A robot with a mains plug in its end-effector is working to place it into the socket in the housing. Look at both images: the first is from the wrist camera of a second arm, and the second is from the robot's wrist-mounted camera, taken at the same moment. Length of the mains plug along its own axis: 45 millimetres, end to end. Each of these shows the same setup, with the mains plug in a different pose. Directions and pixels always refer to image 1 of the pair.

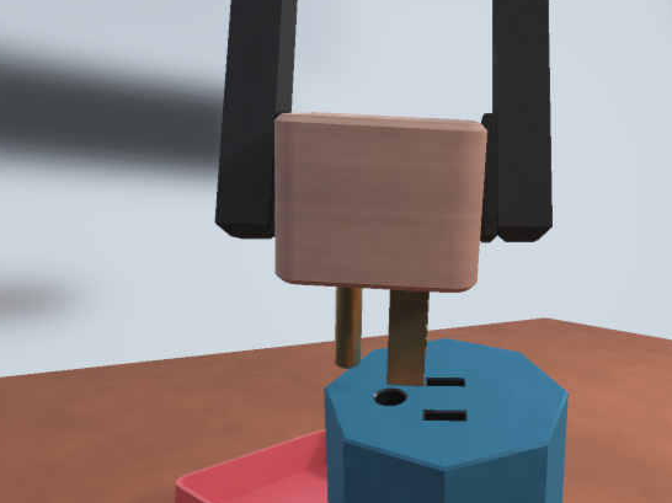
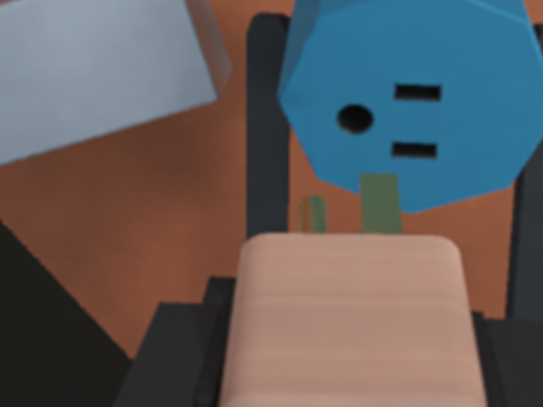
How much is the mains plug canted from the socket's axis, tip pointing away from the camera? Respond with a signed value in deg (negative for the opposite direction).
0
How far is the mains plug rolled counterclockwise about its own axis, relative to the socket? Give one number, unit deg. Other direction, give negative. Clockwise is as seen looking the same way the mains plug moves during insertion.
0
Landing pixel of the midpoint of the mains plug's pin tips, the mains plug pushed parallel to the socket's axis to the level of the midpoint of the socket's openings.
(380, 421)

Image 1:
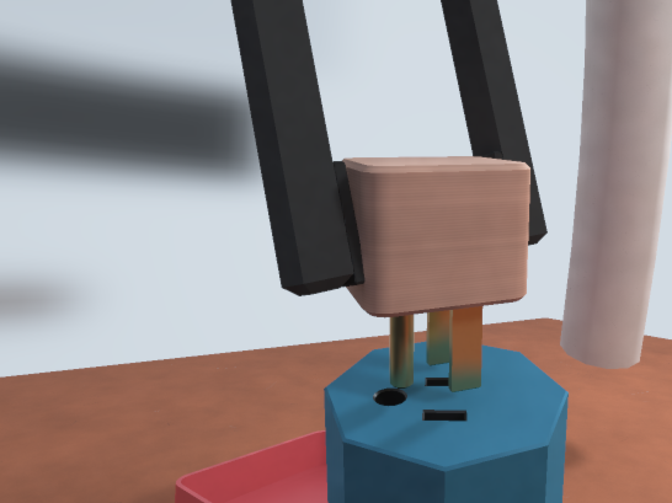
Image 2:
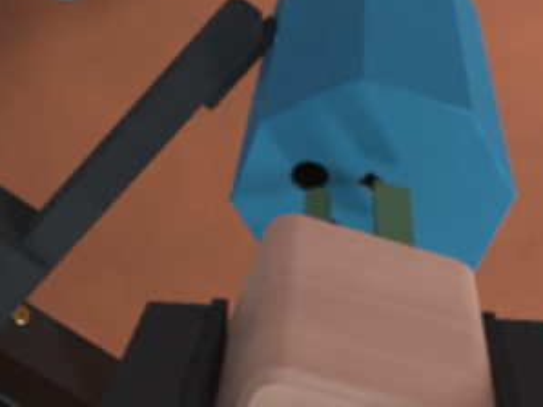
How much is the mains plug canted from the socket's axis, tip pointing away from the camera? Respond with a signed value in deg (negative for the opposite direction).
-2
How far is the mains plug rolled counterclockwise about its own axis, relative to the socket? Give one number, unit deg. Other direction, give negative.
+22
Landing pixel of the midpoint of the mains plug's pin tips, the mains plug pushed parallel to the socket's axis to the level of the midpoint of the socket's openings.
(429, 392)

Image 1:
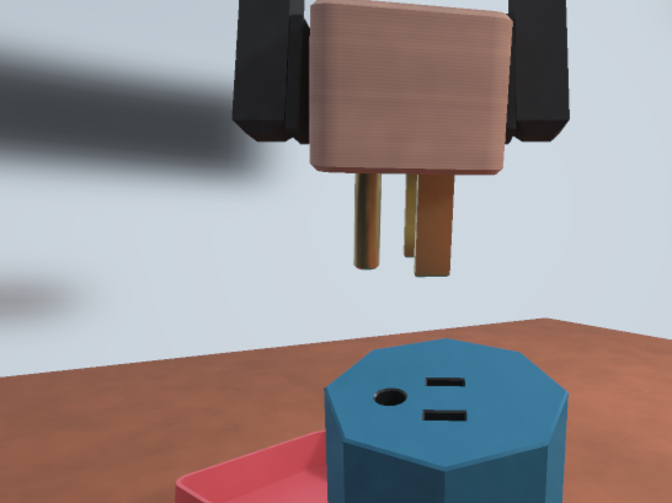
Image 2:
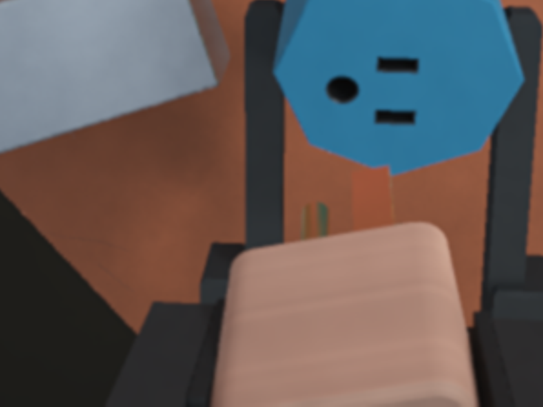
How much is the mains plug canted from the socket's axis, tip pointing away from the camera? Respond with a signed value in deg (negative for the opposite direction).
0
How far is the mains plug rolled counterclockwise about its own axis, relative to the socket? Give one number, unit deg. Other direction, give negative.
+13
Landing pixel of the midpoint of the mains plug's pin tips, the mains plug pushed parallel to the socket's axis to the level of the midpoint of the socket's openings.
(398, 404)
